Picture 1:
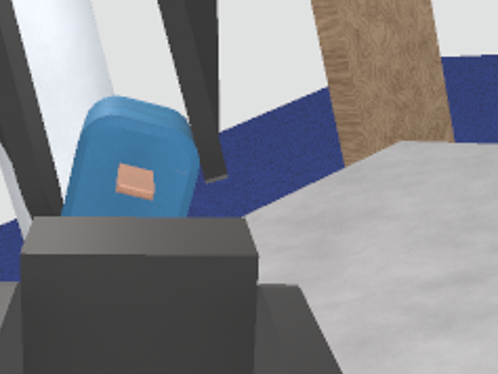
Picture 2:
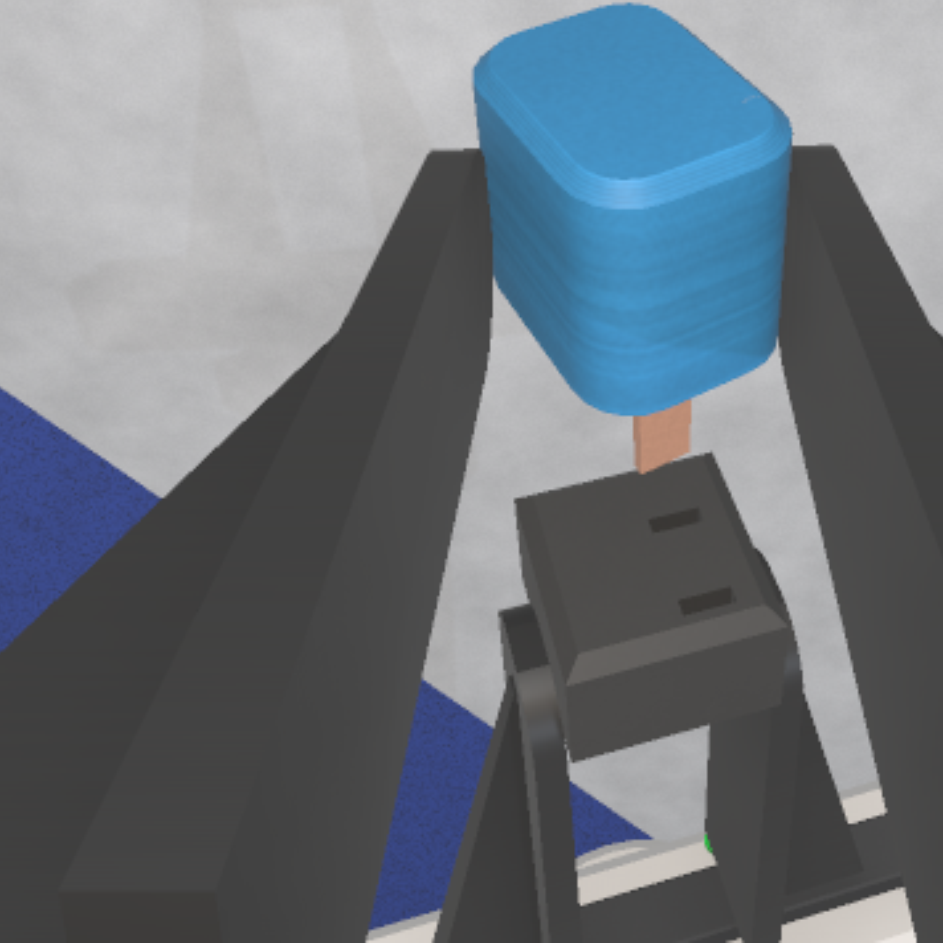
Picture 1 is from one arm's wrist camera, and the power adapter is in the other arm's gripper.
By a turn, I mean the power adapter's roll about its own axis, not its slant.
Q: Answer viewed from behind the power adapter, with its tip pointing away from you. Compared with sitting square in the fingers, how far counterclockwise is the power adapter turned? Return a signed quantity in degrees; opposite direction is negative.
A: 29
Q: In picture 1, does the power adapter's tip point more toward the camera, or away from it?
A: toward
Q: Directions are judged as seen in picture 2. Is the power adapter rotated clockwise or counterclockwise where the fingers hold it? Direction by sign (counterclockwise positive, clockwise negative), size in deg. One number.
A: 29
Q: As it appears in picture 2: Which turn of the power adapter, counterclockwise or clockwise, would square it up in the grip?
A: clockwise
